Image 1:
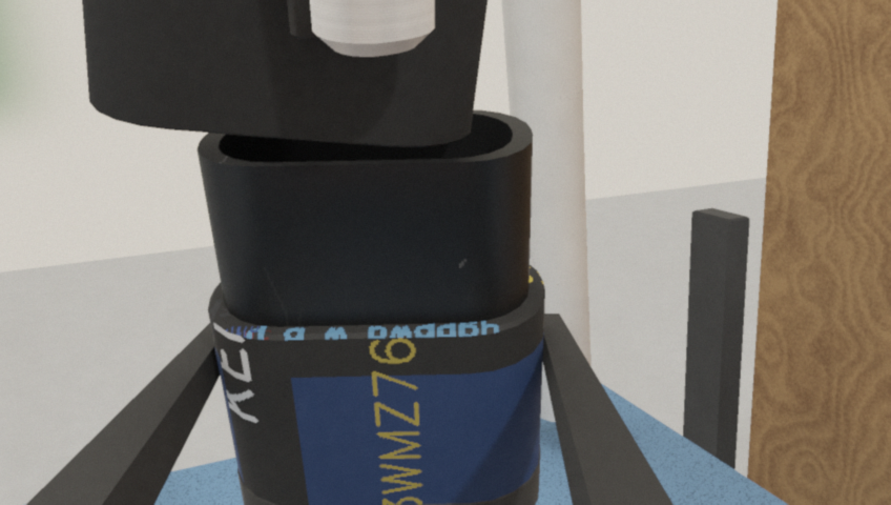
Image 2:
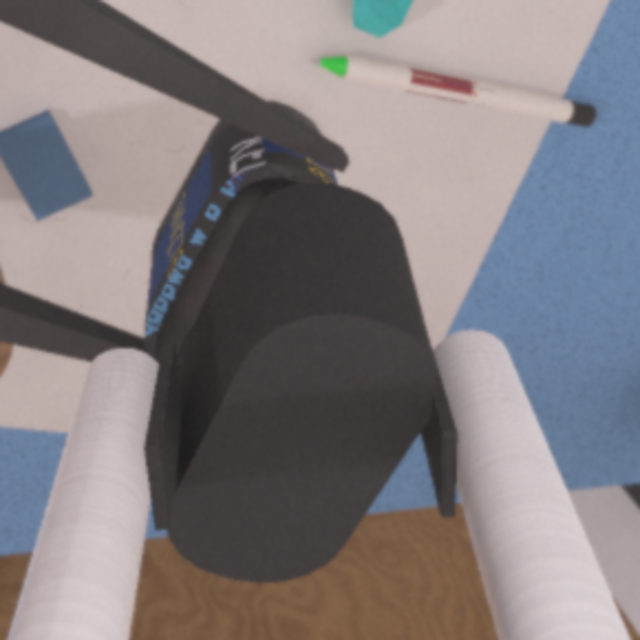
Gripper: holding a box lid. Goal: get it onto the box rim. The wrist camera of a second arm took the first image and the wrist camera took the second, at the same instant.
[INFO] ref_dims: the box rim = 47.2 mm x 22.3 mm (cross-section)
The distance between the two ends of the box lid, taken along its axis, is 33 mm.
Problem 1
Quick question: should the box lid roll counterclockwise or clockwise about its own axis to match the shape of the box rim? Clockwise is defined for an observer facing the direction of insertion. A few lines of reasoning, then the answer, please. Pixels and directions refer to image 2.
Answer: Across its leading end, its midline runs from (208, 291) to (358, 338)
Matched to the box rim, that would run from (212, 284) to (354, 345)
So it's rolled about 7° counterclockwise
So: clockwise
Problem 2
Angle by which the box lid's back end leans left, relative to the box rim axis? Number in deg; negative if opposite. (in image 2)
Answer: +2
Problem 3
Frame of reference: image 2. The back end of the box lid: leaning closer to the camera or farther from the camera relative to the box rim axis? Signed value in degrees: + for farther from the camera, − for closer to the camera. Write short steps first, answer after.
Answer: If it were straight, the box lid would be seen about 29° from end-on
It's seen about 37° from end-on
Its back end leans 37 - 29 = 8° farther from the camera, so its leading end points closer to the camera
So: +8
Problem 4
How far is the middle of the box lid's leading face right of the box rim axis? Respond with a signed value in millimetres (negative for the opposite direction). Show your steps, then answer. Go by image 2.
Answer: Leading end at (285, 315), box rim at (250, 352)
Gap along the axis ≈ 3.8 mm
Pushed straight on, it lands at (283, 304)
Its miss has a component of 38.4 px right
Scale that way ≈ 5.91 px/mm
Offset = 38.4 / 5.91 = 6.5 mm
So: +6.5
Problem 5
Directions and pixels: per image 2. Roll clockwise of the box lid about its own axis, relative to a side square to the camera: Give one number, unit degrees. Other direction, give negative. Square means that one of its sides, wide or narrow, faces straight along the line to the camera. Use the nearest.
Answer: +27
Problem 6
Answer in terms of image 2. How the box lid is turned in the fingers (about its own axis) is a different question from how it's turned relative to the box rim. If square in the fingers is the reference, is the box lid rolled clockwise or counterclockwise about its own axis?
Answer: clockwise
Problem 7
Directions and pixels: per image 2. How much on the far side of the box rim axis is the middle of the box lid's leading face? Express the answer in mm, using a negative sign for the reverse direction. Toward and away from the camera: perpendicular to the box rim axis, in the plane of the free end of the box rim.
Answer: -8.5
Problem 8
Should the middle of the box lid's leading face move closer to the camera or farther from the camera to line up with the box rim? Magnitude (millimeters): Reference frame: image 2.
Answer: farther, 8.5 mm
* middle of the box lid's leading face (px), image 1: (289, 109)
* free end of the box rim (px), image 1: (366, 135)
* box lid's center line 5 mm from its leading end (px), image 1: (290, 74)
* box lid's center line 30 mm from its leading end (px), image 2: (294, 445)
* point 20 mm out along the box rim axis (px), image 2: (256, 419)
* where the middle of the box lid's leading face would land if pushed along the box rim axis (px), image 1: (292, 135)
